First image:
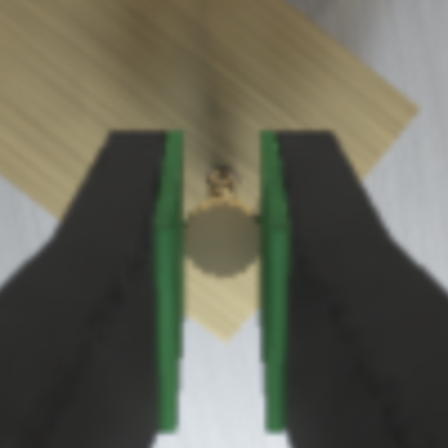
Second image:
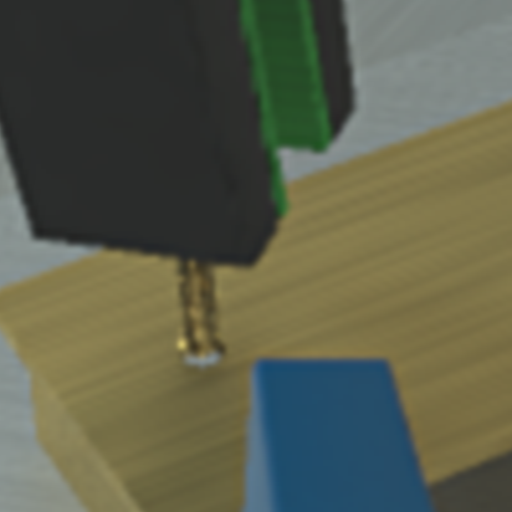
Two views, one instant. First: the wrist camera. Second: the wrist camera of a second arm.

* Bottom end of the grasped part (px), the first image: (221, 182)
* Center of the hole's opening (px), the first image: (222, 180)
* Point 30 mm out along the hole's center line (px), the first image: (223, 258)
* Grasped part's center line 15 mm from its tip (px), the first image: (222, 216)
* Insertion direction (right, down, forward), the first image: [0.00, -0.15, 0.99]
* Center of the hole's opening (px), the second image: (202, 349)
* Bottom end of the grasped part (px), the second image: (200, 346)
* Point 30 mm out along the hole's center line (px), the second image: (187, 39)
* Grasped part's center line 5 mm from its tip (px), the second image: (197, 299)
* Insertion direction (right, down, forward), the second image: [0.08, 0.79, 0.61]
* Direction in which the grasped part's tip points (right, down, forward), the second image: [0.08, 0.79, 0.61]
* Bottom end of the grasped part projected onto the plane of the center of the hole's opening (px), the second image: (200, 348)
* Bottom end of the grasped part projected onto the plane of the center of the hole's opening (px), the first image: (221, 182)
